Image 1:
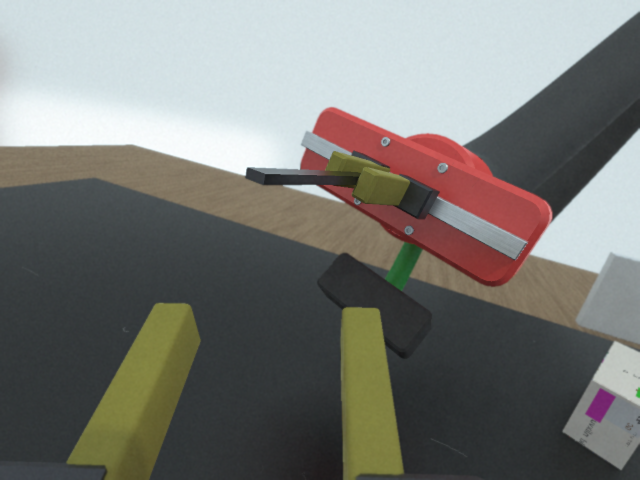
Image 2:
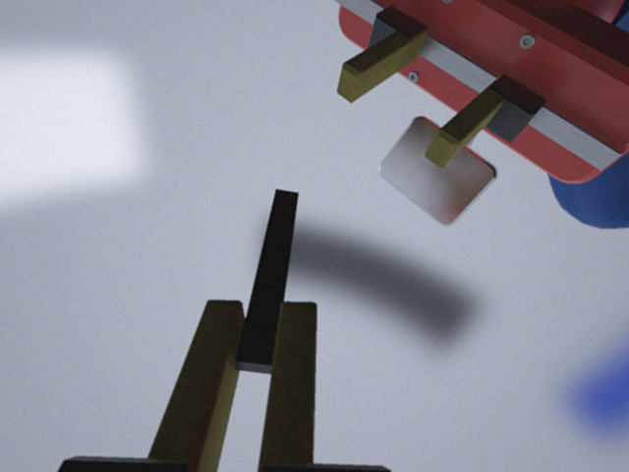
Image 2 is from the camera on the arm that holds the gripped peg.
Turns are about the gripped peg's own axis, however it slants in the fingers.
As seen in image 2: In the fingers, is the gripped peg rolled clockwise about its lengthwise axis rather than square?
yes
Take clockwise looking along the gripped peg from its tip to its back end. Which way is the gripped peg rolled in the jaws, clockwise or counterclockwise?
counterclockwise
